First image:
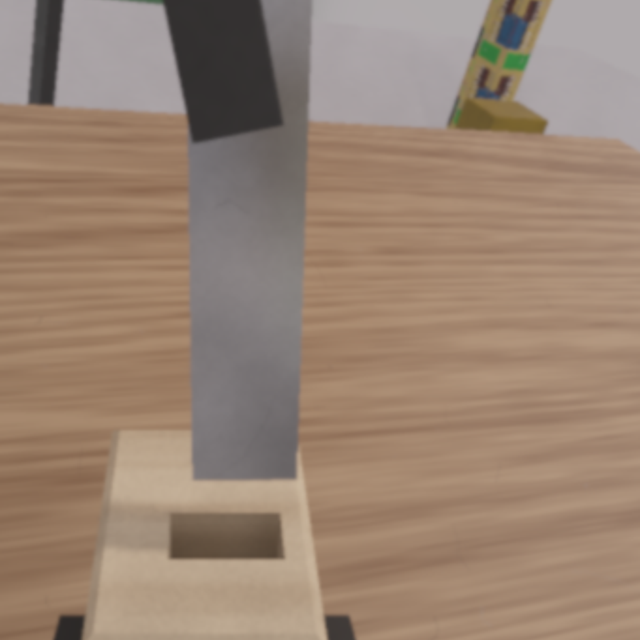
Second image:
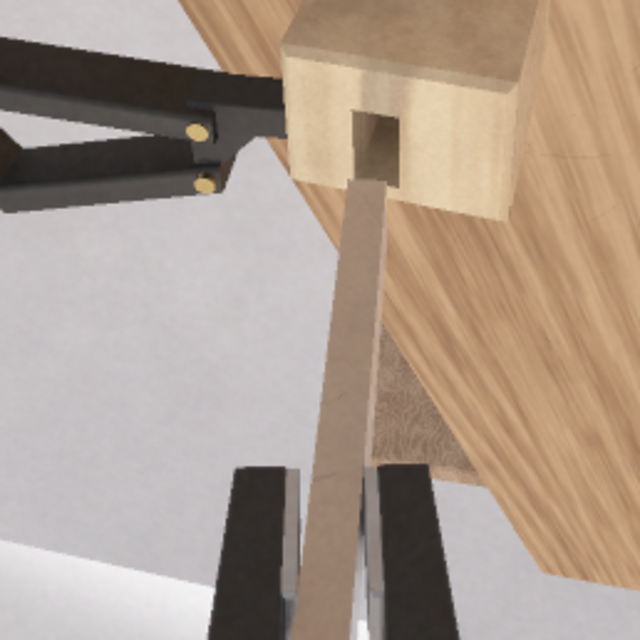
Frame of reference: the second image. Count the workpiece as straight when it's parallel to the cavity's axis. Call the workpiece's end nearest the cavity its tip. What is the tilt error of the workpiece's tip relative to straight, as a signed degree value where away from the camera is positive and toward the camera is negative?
+3°
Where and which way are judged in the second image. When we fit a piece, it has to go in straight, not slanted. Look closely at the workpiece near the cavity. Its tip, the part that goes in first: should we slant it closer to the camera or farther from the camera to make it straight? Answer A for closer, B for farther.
A
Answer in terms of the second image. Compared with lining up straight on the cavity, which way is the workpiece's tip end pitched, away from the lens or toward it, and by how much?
Away from the lens, 3°
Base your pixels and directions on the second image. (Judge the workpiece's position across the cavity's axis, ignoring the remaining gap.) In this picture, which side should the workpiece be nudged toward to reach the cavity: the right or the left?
It should be nudged toward the left.
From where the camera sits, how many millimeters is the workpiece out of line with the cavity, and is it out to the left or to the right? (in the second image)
2.3 mm, to the right
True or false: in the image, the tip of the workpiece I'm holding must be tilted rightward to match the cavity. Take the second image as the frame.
True
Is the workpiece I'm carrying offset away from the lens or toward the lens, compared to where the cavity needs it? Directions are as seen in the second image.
It's offset away from the lens.
